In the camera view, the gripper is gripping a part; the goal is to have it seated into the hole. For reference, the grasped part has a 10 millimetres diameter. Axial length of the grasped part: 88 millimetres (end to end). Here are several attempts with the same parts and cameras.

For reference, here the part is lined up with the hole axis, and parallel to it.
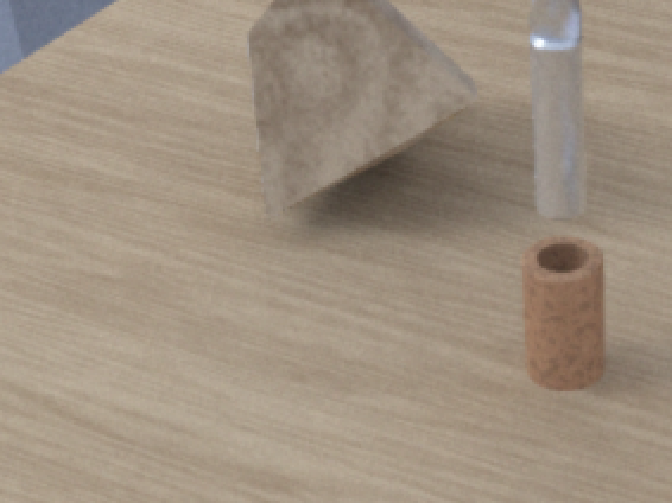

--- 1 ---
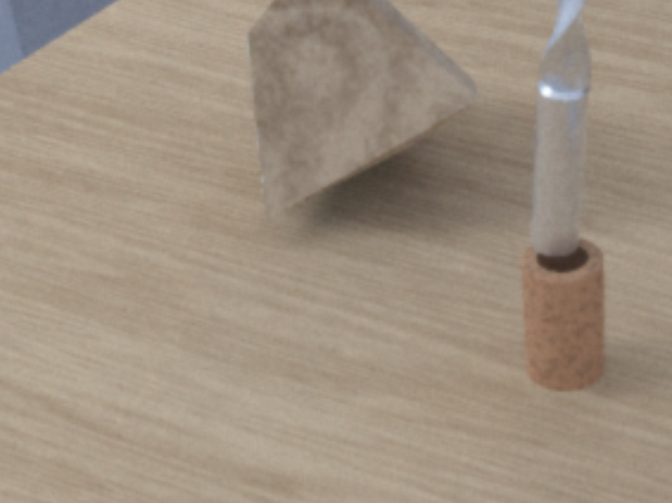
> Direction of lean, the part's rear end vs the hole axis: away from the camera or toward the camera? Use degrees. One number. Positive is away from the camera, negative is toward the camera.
-3
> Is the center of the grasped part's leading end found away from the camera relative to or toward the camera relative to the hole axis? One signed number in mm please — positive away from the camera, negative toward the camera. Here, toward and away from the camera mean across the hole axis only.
3.7
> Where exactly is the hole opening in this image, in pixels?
[562, 257]
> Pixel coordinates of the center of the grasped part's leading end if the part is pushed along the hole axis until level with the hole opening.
[554, 247]

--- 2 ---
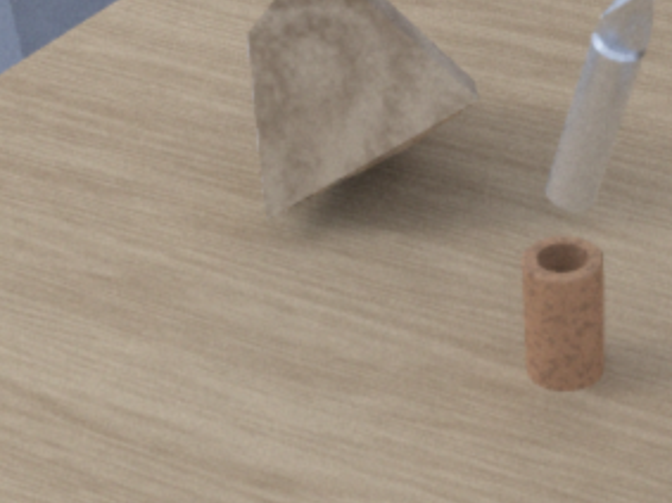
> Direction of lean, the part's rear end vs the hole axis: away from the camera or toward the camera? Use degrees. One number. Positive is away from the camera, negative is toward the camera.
-11
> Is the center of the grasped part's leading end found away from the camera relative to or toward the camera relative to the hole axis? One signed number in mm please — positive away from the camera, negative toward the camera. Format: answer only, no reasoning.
-8.4
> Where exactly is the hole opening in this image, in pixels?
[562, 257]
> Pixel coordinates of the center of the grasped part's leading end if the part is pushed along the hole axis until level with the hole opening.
[571, 280]

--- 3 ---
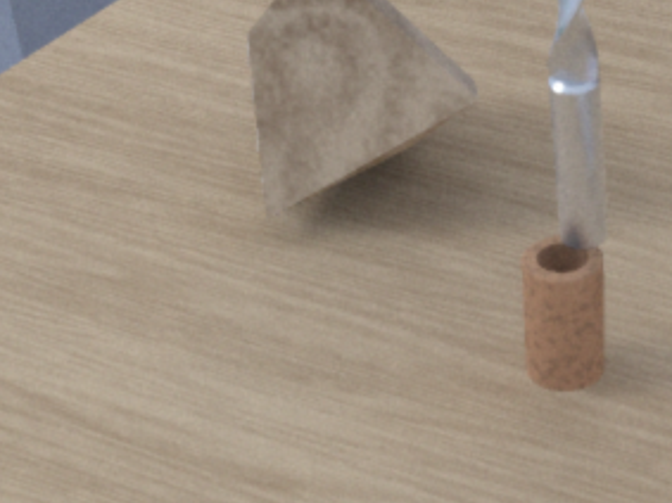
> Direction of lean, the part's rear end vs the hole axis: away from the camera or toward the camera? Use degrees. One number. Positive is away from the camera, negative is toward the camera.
-3
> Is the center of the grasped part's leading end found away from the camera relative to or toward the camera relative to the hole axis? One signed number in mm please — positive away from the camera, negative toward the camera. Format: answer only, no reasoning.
6.3
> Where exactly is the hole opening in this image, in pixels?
[562, 257]
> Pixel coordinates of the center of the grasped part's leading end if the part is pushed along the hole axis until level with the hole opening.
[584, 240]

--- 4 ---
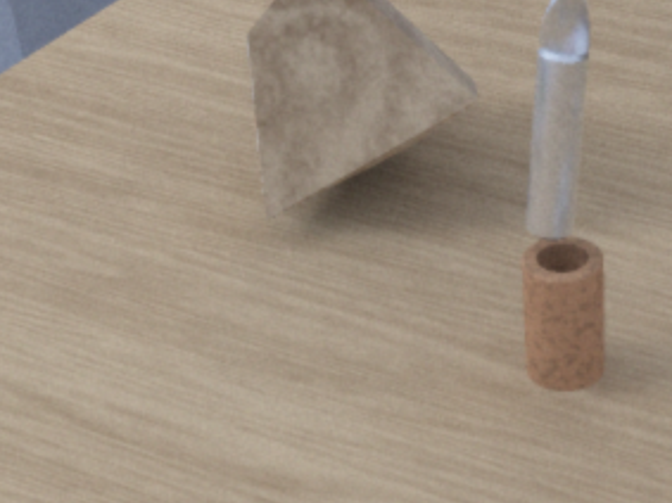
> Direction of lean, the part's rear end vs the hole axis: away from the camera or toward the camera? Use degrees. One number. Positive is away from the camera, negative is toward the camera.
8
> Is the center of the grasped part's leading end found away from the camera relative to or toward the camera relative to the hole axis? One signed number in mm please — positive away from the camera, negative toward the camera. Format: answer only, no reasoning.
2.6
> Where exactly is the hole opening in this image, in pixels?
[562, 257]
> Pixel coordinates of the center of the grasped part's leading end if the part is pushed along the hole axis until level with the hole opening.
[550, 250]
